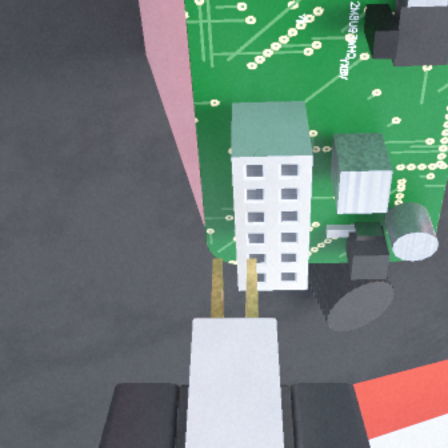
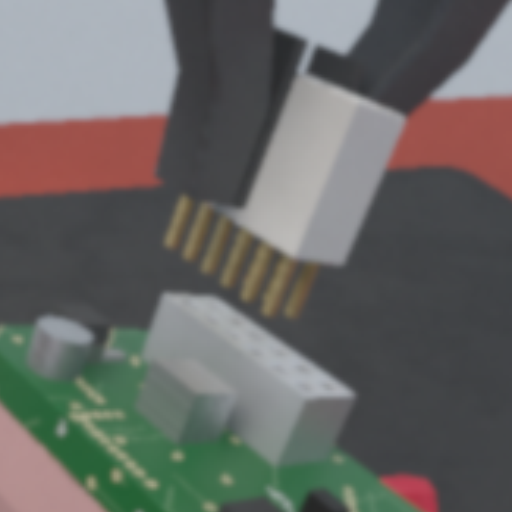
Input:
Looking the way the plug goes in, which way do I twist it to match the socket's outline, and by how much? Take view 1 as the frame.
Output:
Counterclockwise, 2°

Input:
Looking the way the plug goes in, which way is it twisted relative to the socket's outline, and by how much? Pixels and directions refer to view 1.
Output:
Clockwise, 2°

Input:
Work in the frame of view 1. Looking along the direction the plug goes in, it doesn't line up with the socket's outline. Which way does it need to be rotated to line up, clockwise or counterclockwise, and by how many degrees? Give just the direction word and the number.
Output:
counterclockwise 2

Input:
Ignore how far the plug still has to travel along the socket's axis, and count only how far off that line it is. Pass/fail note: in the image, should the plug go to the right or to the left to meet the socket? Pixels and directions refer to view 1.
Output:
To the right

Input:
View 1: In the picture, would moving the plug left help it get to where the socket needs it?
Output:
No

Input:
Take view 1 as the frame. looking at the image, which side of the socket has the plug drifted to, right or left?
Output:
left

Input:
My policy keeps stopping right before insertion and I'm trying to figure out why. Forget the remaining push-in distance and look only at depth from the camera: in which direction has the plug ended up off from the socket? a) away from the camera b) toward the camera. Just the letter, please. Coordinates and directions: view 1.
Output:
a

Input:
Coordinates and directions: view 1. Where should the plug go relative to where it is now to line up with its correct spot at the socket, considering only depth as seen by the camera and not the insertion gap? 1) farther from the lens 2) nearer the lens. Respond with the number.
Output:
2
